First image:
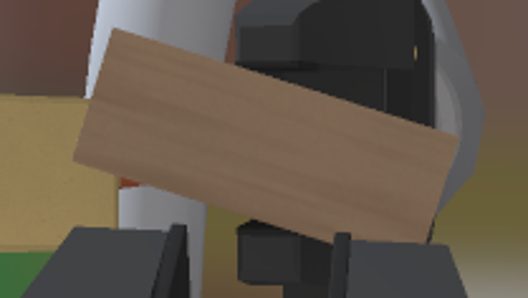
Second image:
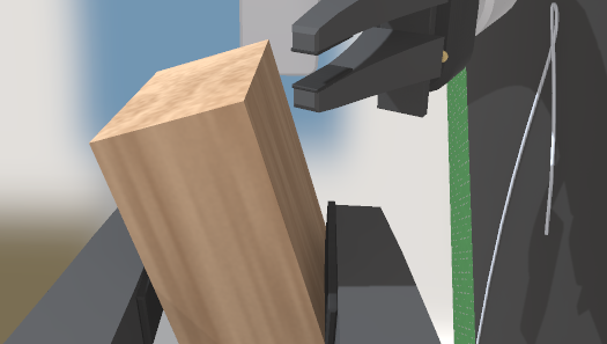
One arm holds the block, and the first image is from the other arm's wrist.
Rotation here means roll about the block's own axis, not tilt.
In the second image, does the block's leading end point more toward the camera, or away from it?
away

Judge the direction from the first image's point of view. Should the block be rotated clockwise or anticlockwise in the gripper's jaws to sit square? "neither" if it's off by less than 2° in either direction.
anticlockwise

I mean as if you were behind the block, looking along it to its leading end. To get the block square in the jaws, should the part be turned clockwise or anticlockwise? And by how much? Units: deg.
clockwise, 18°
